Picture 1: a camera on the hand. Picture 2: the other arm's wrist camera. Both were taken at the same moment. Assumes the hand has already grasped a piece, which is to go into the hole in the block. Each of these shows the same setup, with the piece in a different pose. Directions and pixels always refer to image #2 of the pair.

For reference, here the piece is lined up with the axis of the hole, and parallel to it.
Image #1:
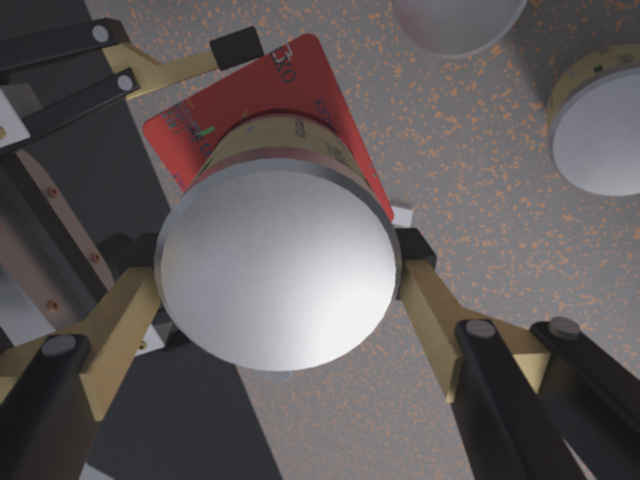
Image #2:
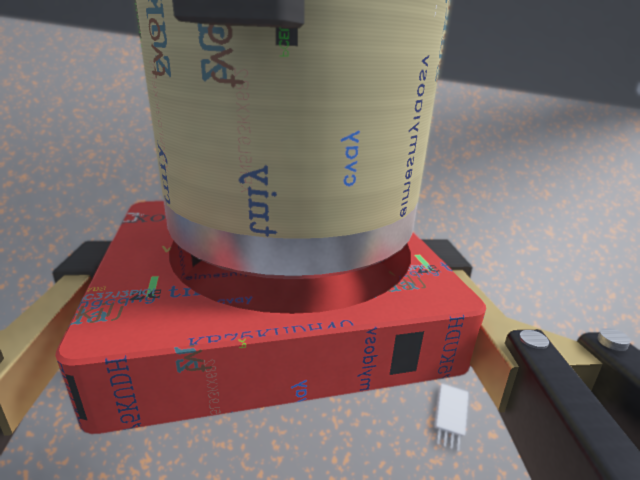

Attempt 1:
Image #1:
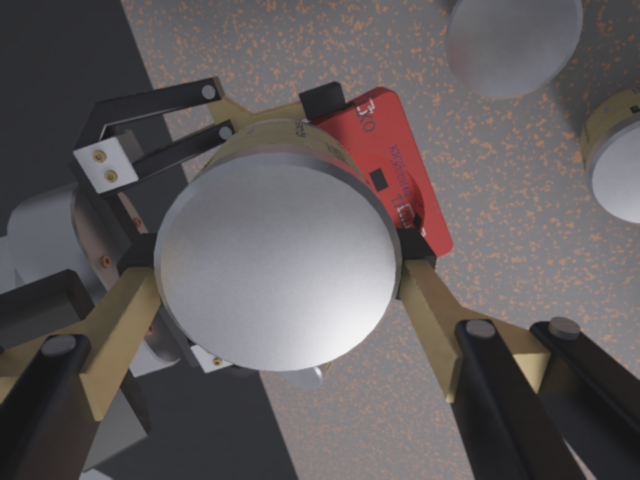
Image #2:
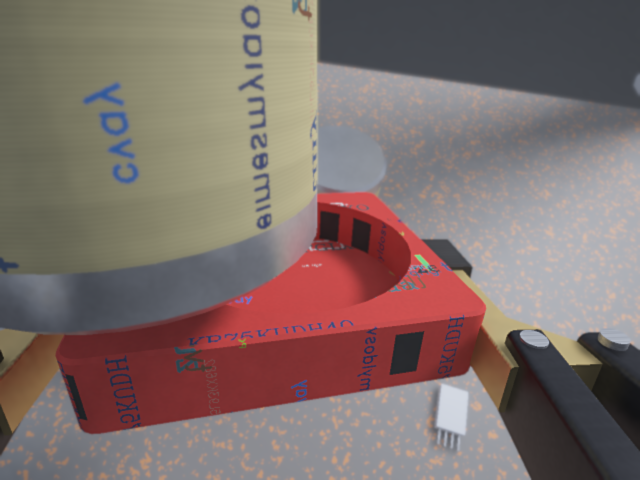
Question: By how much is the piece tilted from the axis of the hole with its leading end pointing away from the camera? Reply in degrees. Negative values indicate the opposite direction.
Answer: -1
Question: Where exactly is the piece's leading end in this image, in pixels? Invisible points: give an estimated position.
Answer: (155, 236)
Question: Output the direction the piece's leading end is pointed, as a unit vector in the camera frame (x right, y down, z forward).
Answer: [0.00, 0.90, 0.44]
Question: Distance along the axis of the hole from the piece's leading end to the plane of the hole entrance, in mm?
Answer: 13.0 mm

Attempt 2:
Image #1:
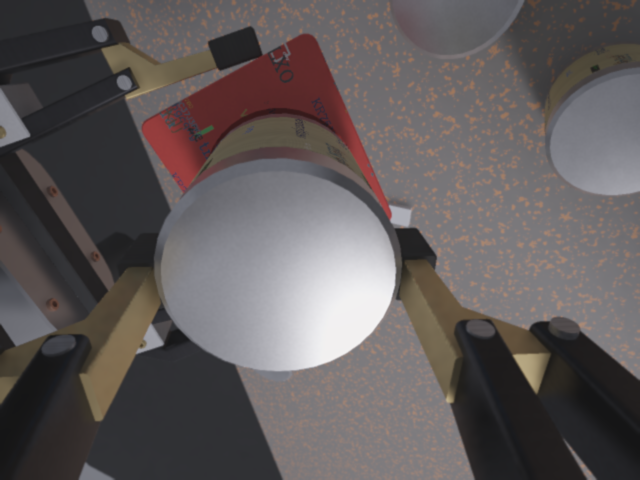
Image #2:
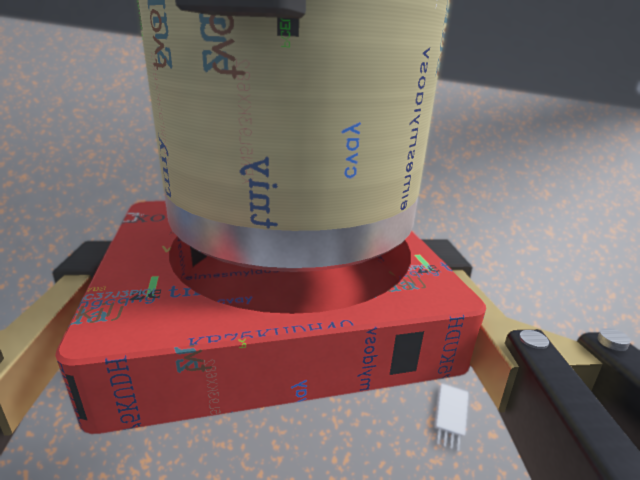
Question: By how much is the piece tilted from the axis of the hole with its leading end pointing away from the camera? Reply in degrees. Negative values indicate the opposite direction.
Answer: 0
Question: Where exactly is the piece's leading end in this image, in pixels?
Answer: (293, 215)
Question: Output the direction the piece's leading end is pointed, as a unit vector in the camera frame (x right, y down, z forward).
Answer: [-0.04, 0.89, 0.45]
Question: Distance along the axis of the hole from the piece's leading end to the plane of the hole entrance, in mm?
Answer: 6.9 mm

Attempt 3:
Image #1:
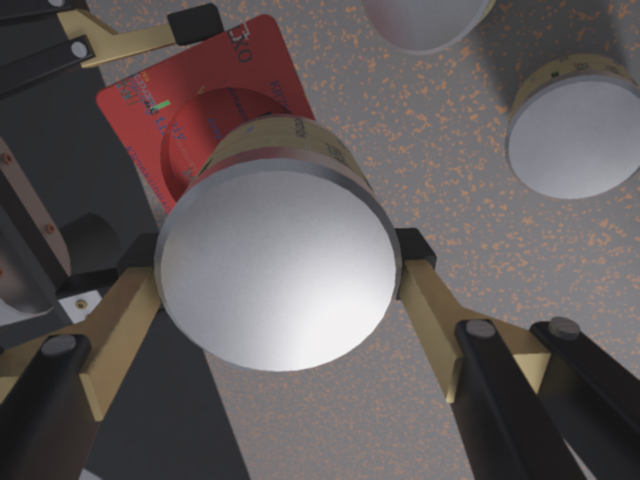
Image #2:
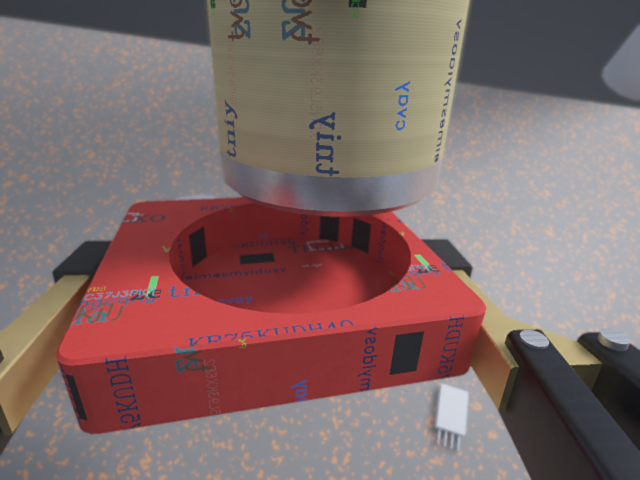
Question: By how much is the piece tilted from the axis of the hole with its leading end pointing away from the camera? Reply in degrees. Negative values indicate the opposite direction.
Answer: 0
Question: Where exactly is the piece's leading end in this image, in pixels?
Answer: (329, 178)
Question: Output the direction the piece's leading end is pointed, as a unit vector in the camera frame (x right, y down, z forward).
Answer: [-0.03, 0.89, 0.45]
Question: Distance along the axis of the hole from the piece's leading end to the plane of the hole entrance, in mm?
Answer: 11.7 mm

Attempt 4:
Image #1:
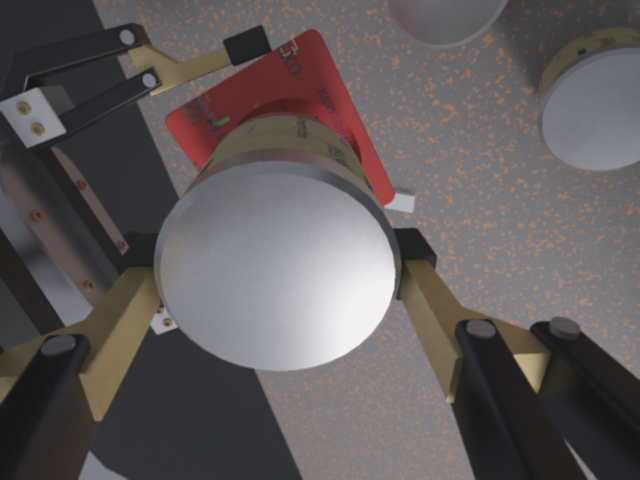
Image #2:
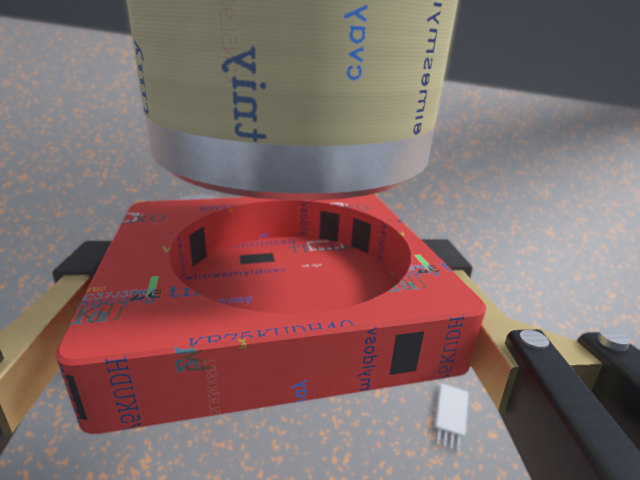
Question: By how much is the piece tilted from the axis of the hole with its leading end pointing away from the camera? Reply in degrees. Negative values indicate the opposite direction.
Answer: +1
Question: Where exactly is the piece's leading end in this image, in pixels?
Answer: (292, 154)
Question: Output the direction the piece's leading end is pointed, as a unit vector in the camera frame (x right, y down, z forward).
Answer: [-0.05, 0.88, 0.47]
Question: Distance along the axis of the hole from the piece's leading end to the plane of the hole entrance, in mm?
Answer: 22.6 mm
